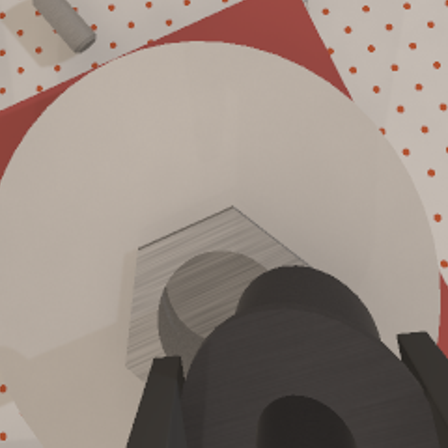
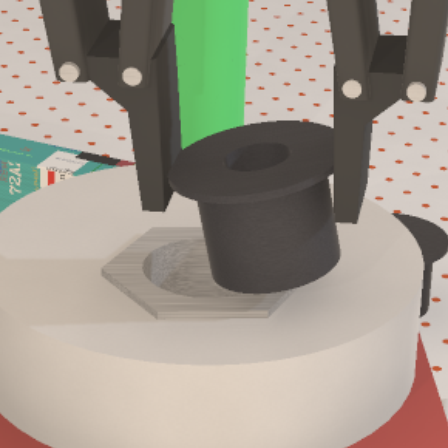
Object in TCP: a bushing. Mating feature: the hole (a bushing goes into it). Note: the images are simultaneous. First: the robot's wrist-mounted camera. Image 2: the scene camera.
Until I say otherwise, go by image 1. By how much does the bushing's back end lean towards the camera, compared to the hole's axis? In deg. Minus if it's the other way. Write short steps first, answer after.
If it were straight, the bushing would be seen about 29° from end-on
It's seen about 30° from end-on
Its back end leans 30 - 29 = 1° further from the camera, so its leading end points nearer to the camera
Answer: -1
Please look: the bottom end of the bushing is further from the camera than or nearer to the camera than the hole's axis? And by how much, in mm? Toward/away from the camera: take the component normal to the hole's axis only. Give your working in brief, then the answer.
Image 1: leading end at [304, 340], hole at [224, 322]
Image 2: leading end at [276, 262], hole at [208, 267]
Let g be the gap along the axis, d the offset away from image 1's camera, and s the offset to the right in image 1
s ≈ 18.0 mm
In image 1 it looks 3.6 mm out along the axis: 0.45 g + 0.88 d - 0.13 s = 3.6
In image 2 it looks 1.7 mm out along the axis: 0.89 g - 0.46 d - 0.07 s = 1.7
Solving: g = 5.4 mm, d = 4.0 mm
Answer: further, 4.0 mm
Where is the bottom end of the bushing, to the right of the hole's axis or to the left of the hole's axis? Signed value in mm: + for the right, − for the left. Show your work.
Leading end at [304, 340], hole at [224, 322]
Gap along the axis ≈ 5.4 mm
Pushed straight in, it lands at [300, 328]
Its miss has a component of 73.4 px to the right
Scale that way ≈ 4.08 px/mm
Offset = 73.4 / 4.08 = 18.0 mm
Answer: +18.0
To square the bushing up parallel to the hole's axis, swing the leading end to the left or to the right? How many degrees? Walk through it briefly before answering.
Leading end at [304, 340]
20 mm back along its center line: [305, 406]
If it were straight, that would be at [327, 403]
The difference has a component of 21.7 px to the left
At about 5.32 px/mm, that's 21.7 / 5.32 = 4.1 mm
Its back end leans asin(4.1 / 20) = 12° that way, so its leading end points to the right
Answer: left, 12°
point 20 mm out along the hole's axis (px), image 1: [227, 376]
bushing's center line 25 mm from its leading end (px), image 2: [260, 173]
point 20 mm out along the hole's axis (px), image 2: [210, 197]
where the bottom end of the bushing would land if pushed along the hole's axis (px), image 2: [275, 281]
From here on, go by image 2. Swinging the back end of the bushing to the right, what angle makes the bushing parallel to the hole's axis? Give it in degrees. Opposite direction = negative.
+12
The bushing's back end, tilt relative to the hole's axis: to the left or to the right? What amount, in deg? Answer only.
left, 12°
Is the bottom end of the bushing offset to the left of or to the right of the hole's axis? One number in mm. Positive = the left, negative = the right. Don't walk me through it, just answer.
-17.3
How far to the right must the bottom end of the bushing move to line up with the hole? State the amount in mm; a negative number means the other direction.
-17.3
